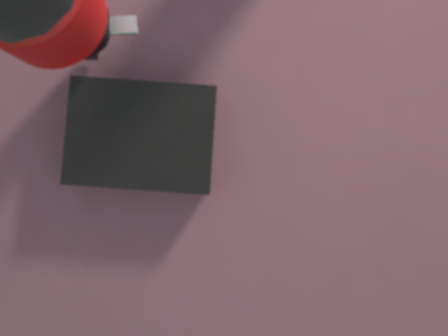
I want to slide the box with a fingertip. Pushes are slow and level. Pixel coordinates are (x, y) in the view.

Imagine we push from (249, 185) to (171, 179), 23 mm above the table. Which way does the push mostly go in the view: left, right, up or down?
left

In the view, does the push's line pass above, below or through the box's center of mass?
Below it

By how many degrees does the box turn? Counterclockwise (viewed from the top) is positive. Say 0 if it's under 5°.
-15
